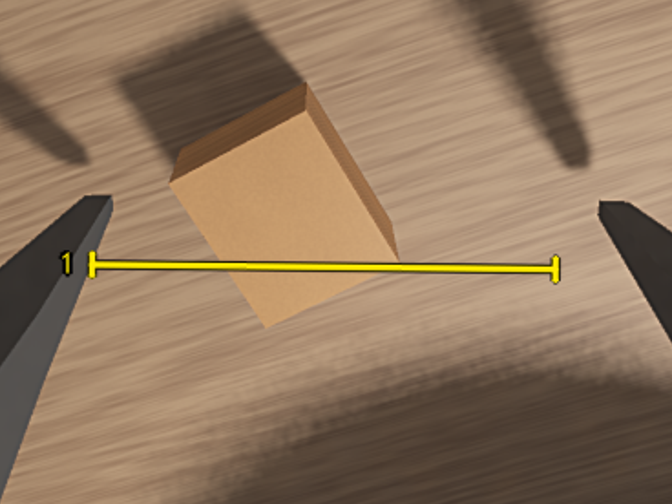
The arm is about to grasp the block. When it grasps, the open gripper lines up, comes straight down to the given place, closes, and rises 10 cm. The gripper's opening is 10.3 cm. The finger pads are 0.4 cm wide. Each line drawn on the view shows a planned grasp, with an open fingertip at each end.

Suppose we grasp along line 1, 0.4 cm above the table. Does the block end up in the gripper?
No
